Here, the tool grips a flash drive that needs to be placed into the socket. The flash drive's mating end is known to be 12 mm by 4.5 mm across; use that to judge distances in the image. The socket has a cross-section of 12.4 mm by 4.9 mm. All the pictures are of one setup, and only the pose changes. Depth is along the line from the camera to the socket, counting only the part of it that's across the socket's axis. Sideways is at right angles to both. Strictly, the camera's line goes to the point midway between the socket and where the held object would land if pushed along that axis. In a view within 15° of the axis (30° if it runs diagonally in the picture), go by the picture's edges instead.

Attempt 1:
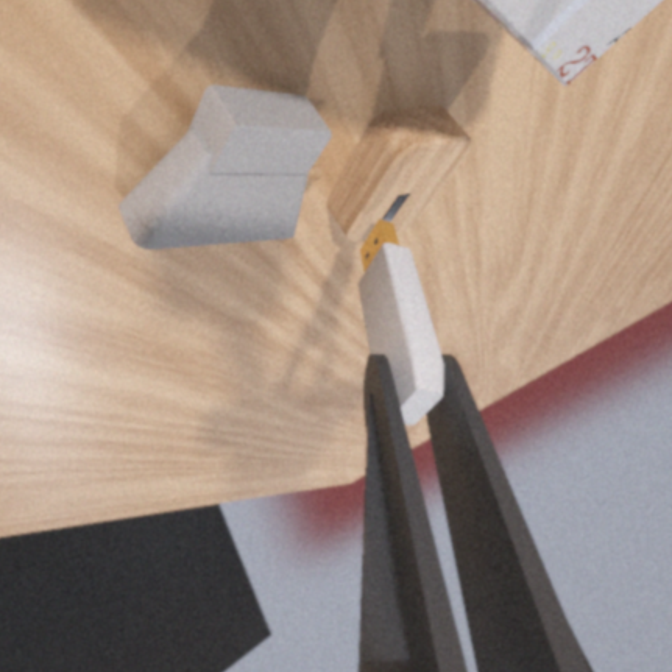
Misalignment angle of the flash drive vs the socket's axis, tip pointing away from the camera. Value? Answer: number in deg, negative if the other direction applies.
28
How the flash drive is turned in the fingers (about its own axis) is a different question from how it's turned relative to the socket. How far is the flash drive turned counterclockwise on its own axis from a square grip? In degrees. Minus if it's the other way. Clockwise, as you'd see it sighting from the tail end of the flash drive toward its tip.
-19
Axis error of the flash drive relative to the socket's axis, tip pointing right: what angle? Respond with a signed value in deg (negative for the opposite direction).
13

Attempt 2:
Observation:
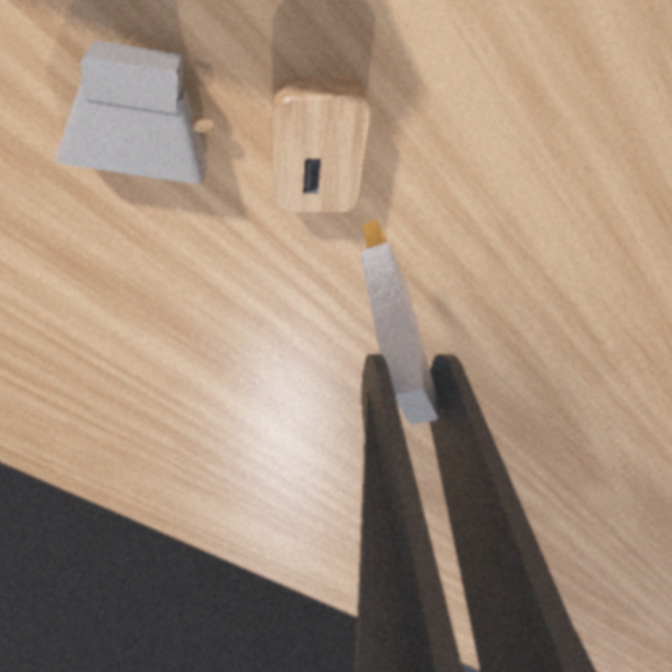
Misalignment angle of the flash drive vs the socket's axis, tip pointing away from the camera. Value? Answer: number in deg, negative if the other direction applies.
-1
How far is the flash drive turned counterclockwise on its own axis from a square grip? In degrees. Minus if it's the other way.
26
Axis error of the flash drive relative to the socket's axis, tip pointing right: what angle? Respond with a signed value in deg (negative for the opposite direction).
-1
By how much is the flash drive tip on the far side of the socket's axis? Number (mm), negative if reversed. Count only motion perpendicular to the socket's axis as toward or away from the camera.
8.7

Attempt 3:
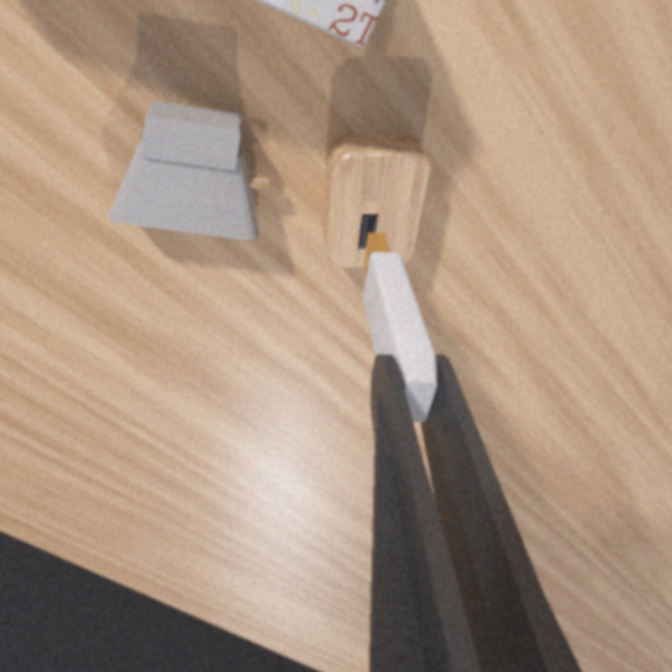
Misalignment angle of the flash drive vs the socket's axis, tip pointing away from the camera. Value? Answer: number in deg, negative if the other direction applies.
0
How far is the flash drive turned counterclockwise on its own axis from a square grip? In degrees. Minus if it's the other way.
-2
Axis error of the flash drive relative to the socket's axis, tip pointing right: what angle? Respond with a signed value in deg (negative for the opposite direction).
0
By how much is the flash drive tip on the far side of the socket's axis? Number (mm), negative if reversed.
0.1

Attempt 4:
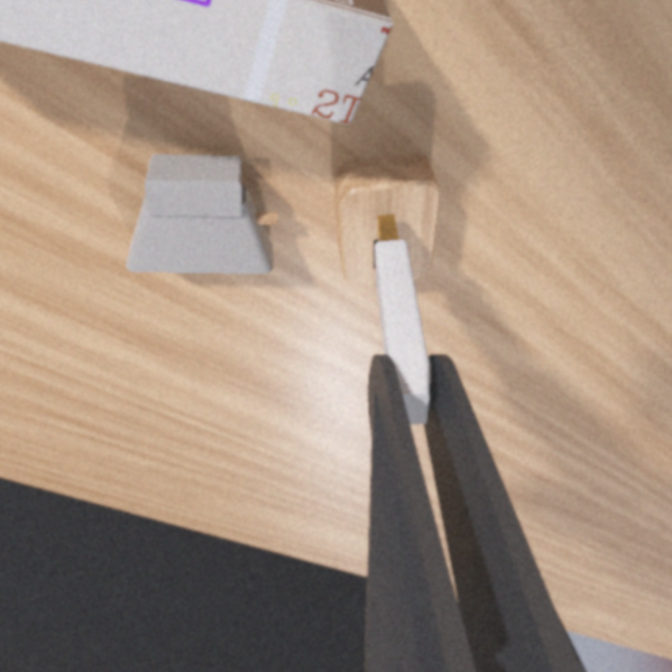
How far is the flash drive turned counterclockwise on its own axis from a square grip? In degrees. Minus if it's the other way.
9
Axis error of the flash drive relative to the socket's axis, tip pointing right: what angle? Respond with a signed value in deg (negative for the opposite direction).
3
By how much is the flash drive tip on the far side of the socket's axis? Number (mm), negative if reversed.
-12.6

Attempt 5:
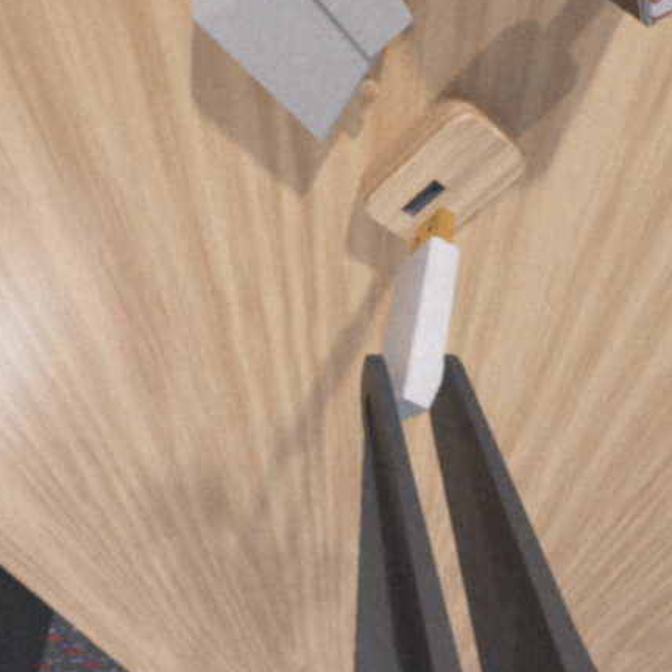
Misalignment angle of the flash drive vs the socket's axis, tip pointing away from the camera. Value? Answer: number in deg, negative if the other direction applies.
-2
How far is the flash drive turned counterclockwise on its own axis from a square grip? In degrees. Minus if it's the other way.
-20
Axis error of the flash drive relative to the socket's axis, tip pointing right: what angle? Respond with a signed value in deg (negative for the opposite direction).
21
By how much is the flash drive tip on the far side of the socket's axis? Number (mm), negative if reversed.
1.9

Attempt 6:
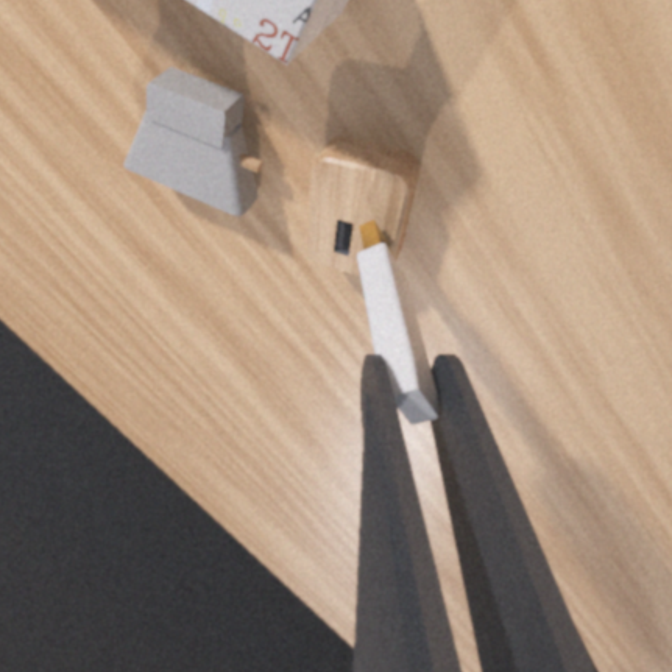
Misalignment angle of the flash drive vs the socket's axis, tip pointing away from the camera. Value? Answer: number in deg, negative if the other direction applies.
7
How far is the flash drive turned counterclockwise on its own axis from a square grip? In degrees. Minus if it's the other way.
31
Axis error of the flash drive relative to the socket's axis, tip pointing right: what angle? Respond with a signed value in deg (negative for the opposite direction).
-24
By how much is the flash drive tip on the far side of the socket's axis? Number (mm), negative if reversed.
-7.6
